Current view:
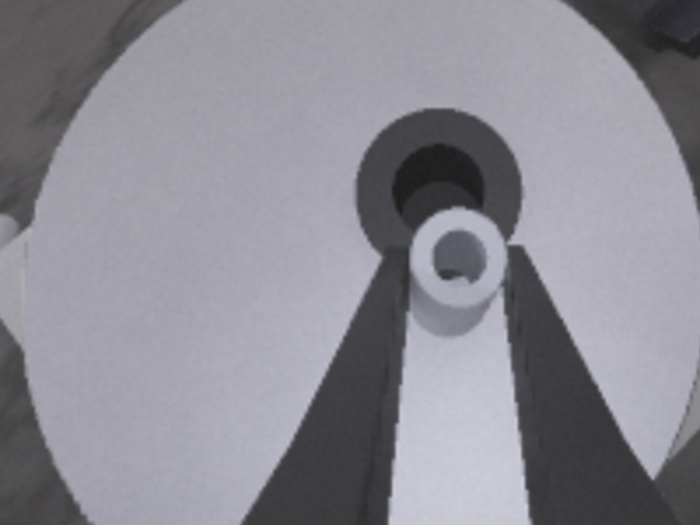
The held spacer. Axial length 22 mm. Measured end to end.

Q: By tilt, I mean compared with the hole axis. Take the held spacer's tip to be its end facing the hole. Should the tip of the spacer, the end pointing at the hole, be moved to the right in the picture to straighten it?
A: Yes
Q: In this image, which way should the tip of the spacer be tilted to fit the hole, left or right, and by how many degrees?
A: Right, 3 degrees
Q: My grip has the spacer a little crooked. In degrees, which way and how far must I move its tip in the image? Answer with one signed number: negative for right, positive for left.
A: -3°
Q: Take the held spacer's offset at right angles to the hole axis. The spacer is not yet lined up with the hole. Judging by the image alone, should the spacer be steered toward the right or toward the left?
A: Toward the left
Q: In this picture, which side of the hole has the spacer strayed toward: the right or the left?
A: It has strayed toward the right.
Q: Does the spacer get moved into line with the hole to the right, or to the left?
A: left
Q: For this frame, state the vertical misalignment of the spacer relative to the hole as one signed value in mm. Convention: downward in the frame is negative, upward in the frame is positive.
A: -11.2 mm
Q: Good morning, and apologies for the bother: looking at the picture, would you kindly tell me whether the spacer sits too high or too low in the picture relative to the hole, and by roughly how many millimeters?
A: Too low, by 11.2 mm
